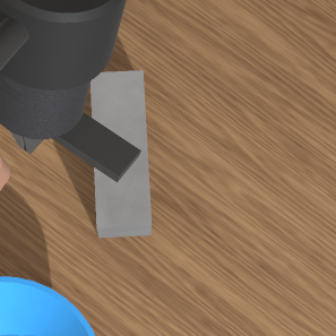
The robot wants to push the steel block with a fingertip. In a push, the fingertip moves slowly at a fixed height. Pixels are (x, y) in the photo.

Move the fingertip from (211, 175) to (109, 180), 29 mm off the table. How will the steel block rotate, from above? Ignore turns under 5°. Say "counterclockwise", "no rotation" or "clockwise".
clockwise
